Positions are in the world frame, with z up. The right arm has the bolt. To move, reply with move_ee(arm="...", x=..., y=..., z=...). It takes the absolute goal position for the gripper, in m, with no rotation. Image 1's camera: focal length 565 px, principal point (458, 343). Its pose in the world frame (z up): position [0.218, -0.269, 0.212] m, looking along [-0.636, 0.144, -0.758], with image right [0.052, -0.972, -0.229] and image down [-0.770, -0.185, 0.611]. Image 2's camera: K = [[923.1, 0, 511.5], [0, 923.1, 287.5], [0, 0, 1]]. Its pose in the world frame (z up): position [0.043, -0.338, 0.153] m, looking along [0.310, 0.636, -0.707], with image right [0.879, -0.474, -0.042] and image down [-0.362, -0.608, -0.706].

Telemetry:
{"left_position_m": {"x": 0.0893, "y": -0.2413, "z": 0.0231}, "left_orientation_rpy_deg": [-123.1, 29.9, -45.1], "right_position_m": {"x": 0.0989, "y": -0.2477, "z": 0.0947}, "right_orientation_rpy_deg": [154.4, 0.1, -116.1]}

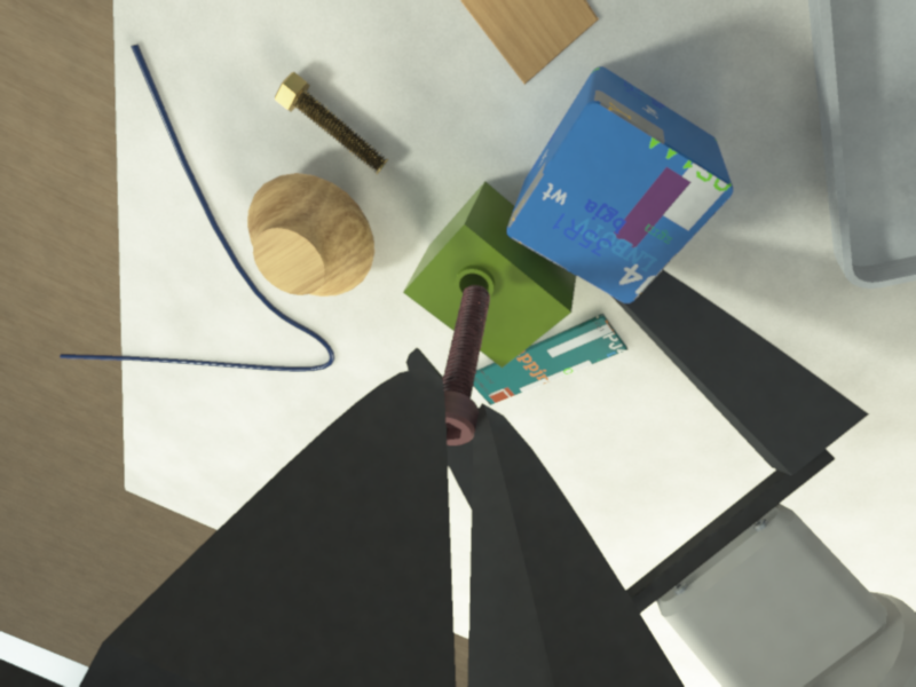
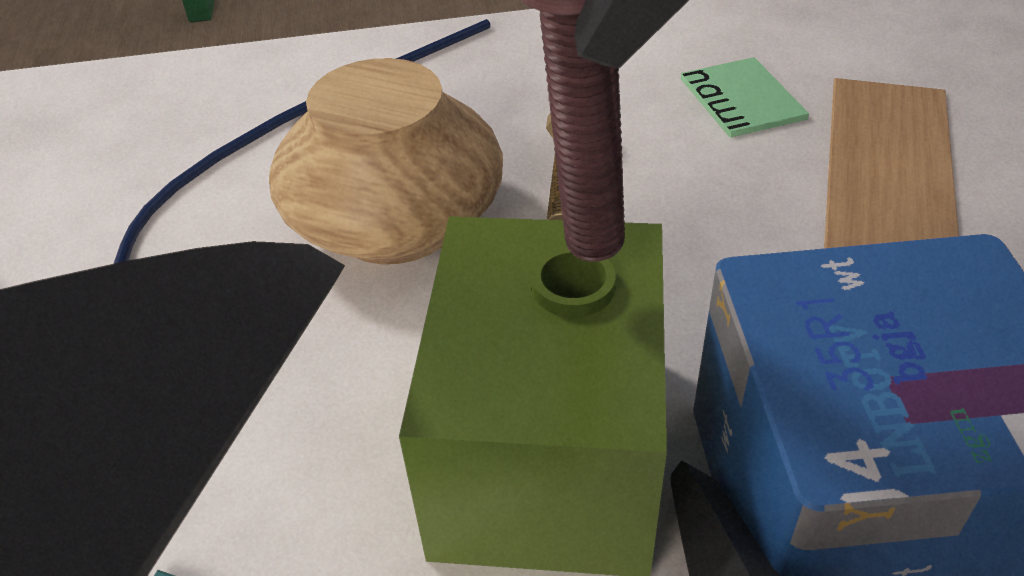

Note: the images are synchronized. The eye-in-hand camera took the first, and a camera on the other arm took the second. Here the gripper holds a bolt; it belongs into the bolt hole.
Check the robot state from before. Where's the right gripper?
{"x": 0.0989, "y": -0.2477, "z": 0.0947}

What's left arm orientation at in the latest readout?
[-123.1, 29.9, -45.1]
